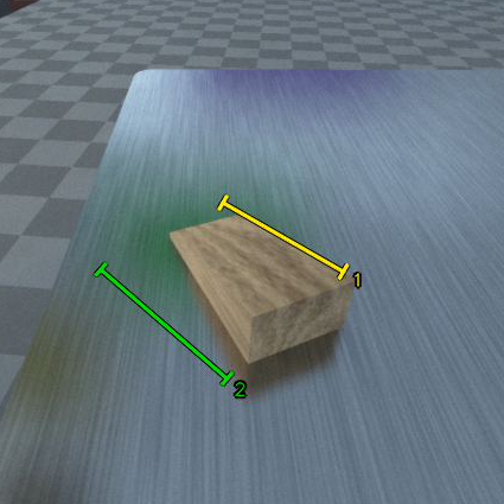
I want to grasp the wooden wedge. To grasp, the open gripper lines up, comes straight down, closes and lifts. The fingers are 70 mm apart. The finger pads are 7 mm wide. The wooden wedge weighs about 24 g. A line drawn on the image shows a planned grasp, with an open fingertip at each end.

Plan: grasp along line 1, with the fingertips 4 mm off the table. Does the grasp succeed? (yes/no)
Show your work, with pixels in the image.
Open fingertips: [223, 202] and [343, 271]
Way in: clear.
The fingers overlap it by 4 mm from their tips.
They meet a corner or a slope.
That's too steep for friction to hold.
Answer: no
